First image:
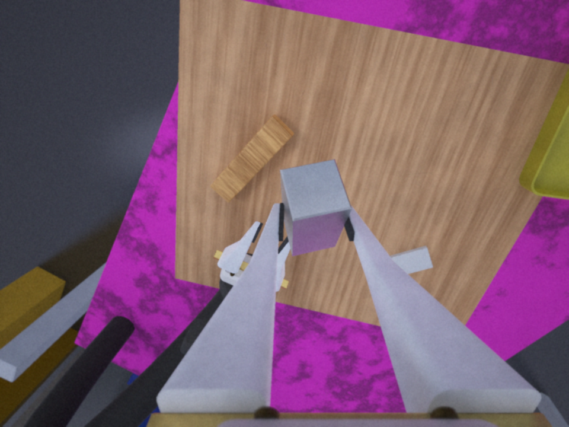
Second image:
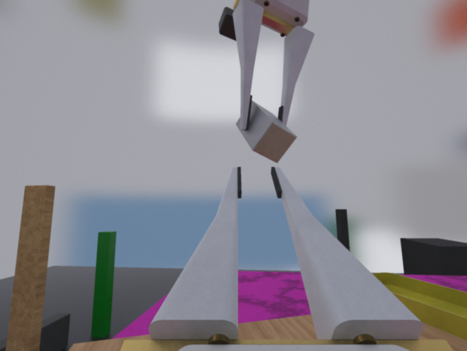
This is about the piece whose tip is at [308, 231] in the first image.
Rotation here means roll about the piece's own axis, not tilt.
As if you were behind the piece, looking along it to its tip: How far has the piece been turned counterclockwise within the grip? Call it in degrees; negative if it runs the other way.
12.8
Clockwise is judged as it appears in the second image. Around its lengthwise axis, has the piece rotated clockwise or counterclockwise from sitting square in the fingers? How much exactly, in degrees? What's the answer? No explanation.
12.8° clockwise
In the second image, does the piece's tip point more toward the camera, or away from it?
toward
